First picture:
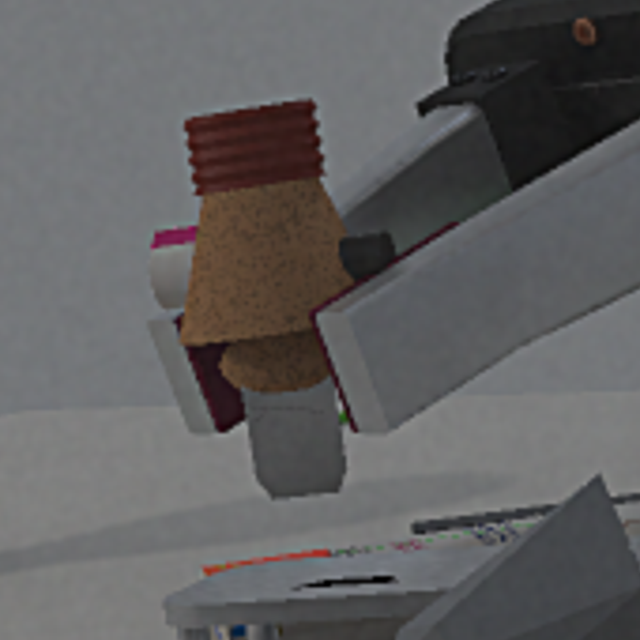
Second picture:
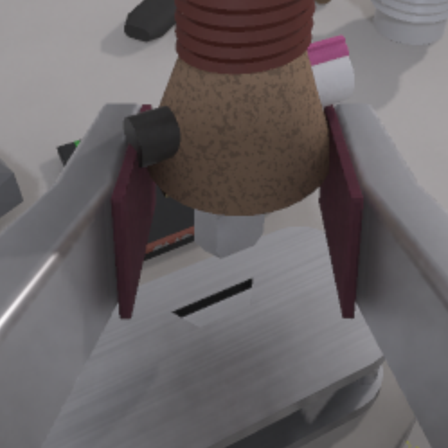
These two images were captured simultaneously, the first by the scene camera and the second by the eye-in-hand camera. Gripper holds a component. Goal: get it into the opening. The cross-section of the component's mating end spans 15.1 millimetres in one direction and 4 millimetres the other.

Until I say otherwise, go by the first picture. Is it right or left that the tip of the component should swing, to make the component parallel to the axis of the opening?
left

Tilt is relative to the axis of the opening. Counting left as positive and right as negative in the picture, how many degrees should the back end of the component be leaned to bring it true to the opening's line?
-2°
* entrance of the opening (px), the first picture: [351, 581]
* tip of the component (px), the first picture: [309, 494]
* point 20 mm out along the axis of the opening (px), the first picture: [335, 450]
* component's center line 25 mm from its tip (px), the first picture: [284, 331]
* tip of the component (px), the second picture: [234, 246]
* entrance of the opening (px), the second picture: [219, 305]
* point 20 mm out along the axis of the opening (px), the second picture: [217, 240]
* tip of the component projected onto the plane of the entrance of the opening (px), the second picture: [234, 290]
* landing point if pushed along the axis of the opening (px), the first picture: [321, 585]
